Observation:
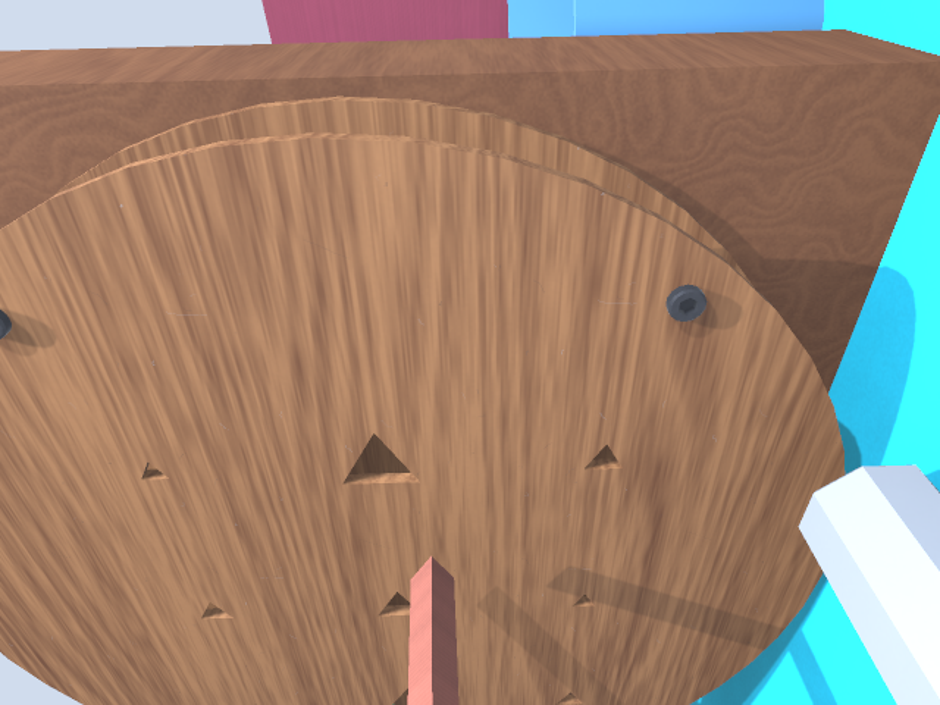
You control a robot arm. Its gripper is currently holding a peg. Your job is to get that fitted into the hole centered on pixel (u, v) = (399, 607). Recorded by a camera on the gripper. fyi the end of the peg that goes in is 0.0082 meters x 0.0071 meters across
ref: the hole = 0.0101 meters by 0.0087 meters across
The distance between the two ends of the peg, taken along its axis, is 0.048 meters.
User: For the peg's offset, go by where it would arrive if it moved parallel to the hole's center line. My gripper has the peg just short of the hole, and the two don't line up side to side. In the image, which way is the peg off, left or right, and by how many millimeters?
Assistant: Right, 6.0 mm

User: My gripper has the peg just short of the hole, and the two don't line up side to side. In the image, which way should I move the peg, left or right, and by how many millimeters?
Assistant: Left, 6.0 mm

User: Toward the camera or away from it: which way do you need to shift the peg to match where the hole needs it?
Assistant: Away

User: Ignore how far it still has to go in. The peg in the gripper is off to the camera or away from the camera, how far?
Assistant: To the camera, 22.7 mm.

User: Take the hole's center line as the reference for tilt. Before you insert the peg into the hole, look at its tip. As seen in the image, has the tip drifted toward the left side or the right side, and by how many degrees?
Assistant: The left side, 2 degrees

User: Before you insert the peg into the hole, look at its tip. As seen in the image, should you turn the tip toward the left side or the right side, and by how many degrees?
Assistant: The right side, 2 degrees

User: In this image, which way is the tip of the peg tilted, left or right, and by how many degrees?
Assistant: Left, 2 degrees
